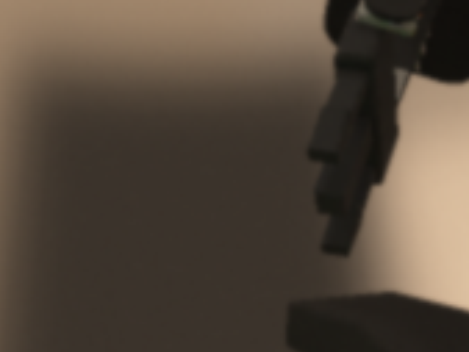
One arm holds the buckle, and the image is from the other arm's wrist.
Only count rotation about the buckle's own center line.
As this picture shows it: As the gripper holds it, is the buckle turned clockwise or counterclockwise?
Counterclockwise
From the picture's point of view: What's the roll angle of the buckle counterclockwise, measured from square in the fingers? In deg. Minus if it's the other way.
14
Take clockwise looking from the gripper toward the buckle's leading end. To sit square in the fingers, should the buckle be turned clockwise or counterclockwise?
Counterclockwise
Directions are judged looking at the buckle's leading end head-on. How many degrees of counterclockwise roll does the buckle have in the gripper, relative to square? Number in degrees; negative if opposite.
14
